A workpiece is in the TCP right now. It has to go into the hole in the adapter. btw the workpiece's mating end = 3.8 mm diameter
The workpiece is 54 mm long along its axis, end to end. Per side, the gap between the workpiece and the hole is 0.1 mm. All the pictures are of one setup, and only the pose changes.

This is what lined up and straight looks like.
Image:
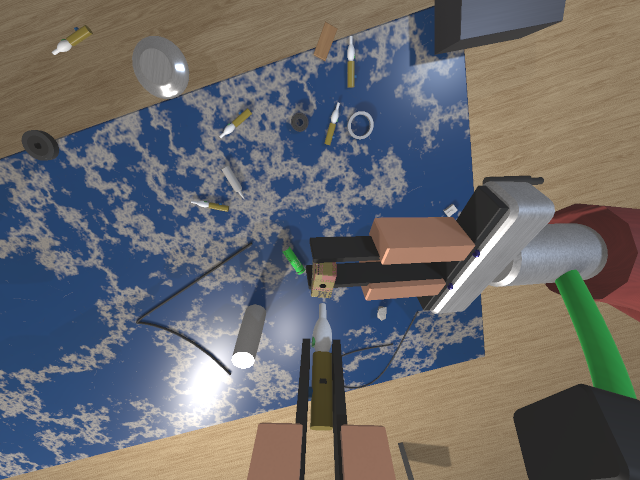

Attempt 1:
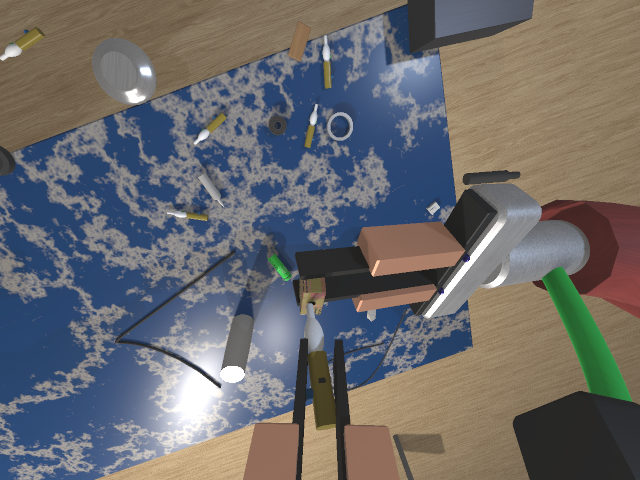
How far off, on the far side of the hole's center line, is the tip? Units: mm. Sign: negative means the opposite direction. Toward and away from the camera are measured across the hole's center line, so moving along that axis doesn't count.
0
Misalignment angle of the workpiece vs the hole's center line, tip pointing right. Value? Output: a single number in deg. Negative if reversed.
-5.2
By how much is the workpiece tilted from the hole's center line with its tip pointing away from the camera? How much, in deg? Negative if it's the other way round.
-0.1
